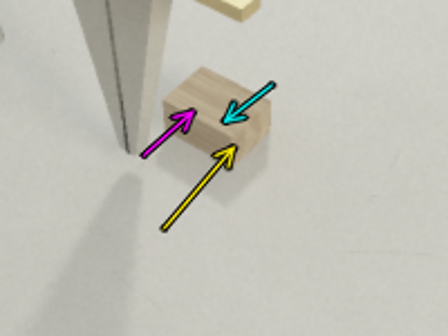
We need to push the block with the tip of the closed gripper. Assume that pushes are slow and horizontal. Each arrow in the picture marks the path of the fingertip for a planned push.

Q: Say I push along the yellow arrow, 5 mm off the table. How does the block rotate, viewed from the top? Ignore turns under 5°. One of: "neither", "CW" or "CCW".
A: CCW
